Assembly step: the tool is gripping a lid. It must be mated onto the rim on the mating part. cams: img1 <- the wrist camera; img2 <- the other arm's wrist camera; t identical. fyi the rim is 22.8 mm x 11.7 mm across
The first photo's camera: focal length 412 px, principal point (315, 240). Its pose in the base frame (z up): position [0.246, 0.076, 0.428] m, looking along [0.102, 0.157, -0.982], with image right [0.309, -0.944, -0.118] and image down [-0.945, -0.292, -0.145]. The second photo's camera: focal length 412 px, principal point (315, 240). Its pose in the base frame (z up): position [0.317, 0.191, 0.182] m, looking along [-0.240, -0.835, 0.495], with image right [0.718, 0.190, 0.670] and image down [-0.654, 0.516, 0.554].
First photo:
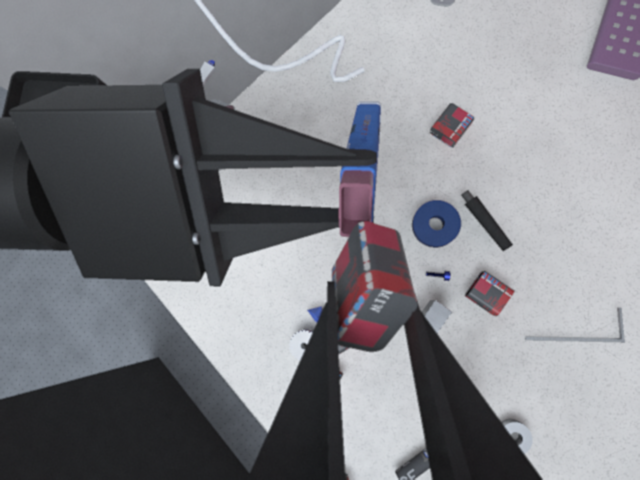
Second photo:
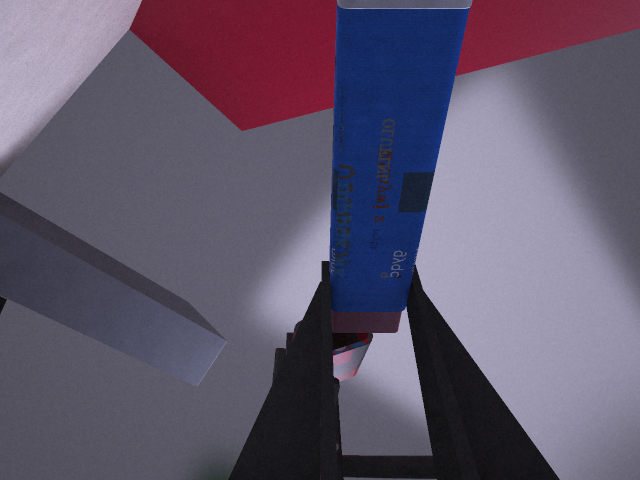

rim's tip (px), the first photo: (355, 211)
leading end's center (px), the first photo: (364, 254)
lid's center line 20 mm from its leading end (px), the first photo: (370, 297)
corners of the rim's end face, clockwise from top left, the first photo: (339, 183), (372, 184), (369, 238), (339, 236)
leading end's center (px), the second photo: (333, 331)
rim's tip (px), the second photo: (363, 319)
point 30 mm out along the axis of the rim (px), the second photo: (357, 368)
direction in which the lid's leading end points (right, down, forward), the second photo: [0.12, -0.65, -0.75]
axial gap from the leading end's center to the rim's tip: 12.9 mm
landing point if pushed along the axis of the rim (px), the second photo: (334, 309)
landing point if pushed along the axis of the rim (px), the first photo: (366, 234)

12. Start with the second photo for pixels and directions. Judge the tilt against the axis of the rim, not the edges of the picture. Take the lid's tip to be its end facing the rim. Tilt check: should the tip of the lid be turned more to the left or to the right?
left

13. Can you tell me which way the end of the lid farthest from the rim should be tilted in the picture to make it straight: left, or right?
Right

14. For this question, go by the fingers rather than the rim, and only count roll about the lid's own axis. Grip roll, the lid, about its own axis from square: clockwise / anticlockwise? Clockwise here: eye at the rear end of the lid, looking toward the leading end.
clockwise

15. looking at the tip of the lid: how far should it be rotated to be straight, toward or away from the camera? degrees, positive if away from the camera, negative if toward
+7.7°

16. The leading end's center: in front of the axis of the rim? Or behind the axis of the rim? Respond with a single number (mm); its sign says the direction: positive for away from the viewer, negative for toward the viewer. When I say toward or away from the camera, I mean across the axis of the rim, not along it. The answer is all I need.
3.3

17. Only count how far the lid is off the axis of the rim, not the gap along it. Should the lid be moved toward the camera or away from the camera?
toward the camera

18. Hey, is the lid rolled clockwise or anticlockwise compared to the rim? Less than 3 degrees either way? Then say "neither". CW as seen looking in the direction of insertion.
clockwise

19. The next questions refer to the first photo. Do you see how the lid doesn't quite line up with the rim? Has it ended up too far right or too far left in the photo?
It's ended up too far right.

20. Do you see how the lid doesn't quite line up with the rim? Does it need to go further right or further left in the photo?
It needs to go further left.
